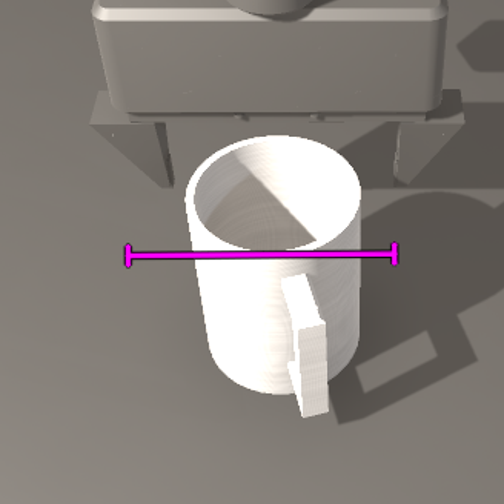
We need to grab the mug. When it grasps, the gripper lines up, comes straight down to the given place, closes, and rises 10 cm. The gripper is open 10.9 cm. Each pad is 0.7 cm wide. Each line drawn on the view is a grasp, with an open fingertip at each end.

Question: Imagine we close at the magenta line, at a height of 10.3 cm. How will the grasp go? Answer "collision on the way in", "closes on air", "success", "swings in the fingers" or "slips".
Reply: closes on air
